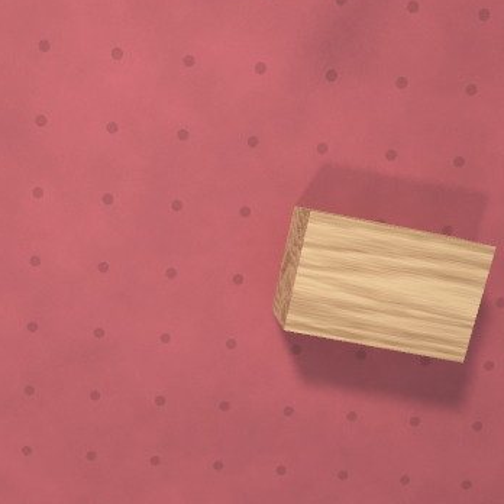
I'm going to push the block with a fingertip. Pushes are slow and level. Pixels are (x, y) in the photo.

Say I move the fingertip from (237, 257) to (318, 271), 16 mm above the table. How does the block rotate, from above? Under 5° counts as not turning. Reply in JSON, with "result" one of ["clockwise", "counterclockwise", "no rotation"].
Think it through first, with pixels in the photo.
In the photo, it goes mostly right.
The center of mass is at (374, 280).
The push's line passes through the center of mass.
Pushing right, through the center of mass, slides it with almost no turn.
Answer: {"result": "no rotation"}
